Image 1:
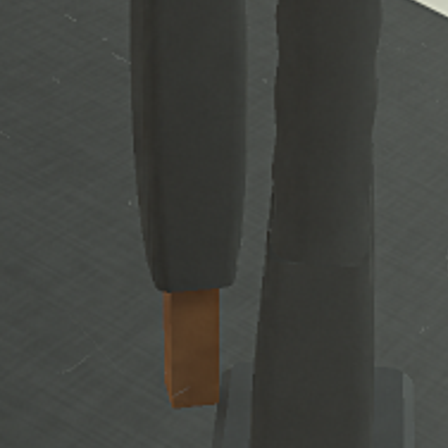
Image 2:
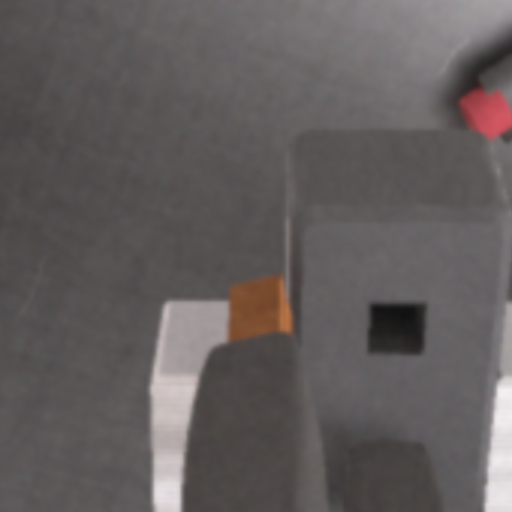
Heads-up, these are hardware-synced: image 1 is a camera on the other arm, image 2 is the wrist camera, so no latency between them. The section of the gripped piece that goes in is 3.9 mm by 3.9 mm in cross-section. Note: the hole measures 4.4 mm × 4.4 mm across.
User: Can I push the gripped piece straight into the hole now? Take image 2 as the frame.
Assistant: Not yet. Turn the gripped piece 14° clockwise, as seen from its tail end. Shift the gripped piece 10 mm right and 3 mm away from the camera. Then push it straight in.
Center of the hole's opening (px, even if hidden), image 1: (314, 418)
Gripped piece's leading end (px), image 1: (191, 394)
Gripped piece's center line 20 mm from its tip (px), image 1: (189, 182)
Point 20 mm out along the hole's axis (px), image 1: (323, 207)
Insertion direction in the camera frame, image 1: [-0.07, 0.86, 0.50]
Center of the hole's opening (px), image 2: (396, 329)
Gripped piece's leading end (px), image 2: (261, 302)
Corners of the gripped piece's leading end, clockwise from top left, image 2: (230, 284), (280, 273), (292, 320), (243, 331)
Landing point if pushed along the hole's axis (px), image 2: (261, 300)
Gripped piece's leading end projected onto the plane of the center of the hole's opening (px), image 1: (191, 398)
